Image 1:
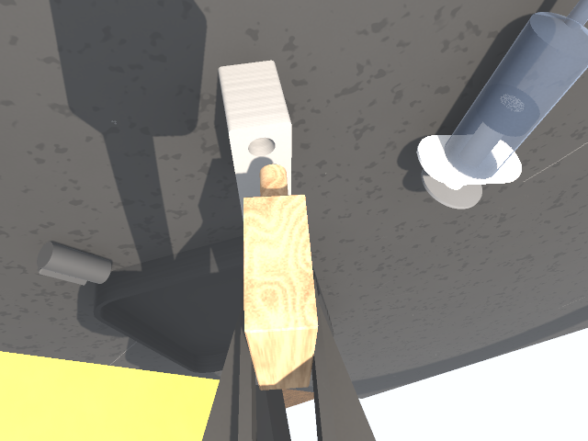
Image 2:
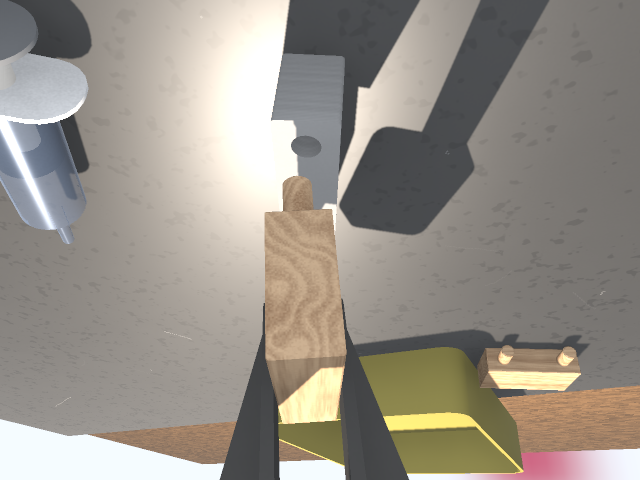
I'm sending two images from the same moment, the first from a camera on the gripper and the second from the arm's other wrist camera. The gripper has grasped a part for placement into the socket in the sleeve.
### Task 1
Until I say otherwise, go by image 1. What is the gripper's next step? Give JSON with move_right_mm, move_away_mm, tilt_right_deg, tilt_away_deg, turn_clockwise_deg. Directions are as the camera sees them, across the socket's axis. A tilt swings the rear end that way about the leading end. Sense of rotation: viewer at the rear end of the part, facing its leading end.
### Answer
{"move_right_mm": -1.6, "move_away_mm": 1.6, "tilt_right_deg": 8, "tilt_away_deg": 1, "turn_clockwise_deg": 0}

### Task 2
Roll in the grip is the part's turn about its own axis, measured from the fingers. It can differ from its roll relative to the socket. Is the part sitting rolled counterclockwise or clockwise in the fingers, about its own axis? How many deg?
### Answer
0°
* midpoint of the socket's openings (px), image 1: (264, 182)
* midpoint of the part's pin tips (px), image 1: (274, 206)
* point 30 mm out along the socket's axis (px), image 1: (282, 266)
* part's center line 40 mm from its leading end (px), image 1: (281, 336)
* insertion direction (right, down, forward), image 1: [-0.20, -0.83, 0.52]
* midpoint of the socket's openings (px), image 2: (307, 188)
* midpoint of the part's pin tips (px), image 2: (299, 222)
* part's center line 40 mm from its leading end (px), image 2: (306, 364)
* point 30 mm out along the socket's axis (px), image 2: (297, 281)
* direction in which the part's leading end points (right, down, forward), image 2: [-0.07, -0.84, 0.54]
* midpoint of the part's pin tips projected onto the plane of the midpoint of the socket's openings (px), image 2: (302, 192)
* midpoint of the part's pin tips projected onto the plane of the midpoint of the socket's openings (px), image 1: (268, 178)

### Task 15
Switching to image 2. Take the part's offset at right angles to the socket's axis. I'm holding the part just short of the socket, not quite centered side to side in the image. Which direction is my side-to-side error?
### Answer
Leftward.

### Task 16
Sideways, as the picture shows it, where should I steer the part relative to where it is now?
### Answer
Further right
